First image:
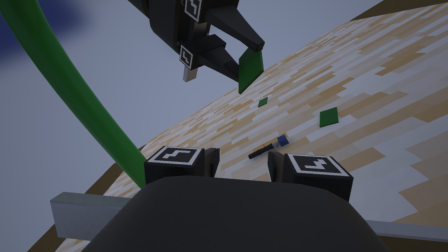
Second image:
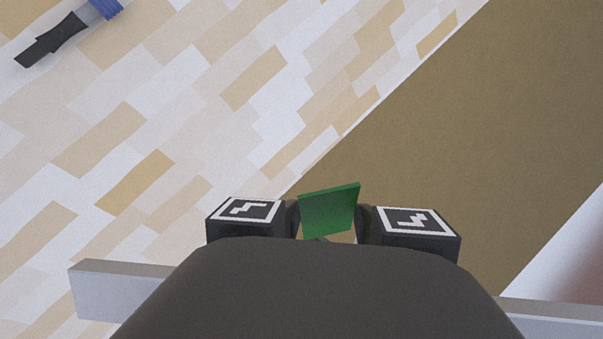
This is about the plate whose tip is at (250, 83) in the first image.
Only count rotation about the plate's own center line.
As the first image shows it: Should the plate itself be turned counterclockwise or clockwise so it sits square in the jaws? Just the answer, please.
counterclockwise
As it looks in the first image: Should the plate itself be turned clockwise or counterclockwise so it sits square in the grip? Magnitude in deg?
counterclockwise, 18 deg
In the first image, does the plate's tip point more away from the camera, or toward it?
toward
